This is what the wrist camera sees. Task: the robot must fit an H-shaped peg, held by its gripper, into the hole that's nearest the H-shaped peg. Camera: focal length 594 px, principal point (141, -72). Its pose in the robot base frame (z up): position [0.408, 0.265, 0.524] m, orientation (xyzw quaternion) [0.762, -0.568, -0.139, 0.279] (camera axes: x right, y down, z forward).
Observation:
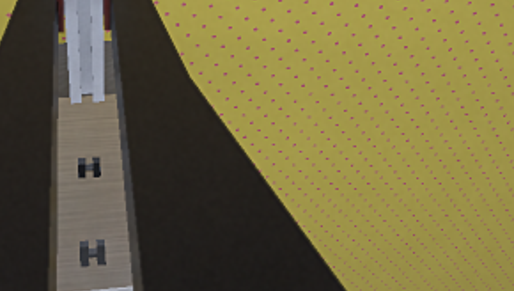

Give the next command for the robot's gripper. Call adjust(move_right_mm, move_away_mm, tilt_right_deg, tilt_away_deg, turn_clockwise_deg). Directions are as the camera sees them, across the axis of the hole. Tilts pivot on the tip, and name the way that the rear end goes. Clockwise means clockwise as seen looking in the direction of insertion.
adjust(0.1, 0.0, 0, 0, 0)
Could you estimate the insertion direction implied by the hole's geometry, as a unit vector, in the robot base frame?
[-0.96, -0.29, 0.00]
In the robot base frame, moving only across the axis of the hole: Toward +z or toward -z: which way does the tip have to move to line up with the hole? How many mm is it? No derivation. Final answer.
0.0 mm
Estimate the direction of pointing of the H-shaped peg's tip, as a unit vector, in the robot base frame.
[-0.96, -0.29, 0.00]
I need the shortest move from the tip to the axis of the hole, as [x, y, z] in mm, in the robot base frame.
[0.0, -0.1, 0.0]
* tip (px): (87, 89)
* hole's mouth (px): (92, 252)
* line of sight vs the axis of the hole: 26 degrees
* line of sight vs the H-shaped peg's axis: 39 degrees
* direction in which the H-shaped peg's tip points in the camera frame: [-0.03, 0.81, 0.58]
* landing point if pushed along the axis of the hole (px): (92, 252)
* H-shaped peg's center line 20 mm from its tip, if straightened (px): (85, 36)
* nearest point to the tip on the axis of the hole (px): (87, 89)
